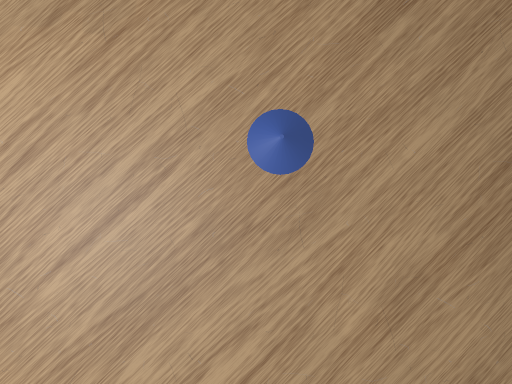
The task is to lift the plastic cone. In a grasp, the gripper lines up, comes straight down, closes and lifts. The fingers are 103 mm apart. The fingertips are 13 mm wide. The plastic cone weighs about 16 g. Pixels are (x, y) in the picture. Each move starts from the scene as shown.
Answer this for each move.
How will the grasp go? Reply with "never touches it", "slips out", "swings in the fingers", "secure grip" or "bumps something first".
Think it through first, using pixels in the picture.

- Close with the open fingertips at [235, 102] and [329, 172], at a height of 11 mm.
Way in: clear.
The fingers overlap it by 6 mm from their tips.
They meet a corner or a slope.
That's too steep for friction to hold.
Answer: slips out

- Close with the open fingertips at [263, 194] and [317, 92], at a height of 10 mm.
Way in: clear.
The fingers overlap it by 7 mm from their tips.
They meet a corner or a slope.
That's too steep for friction to hold.
Answer: slips out
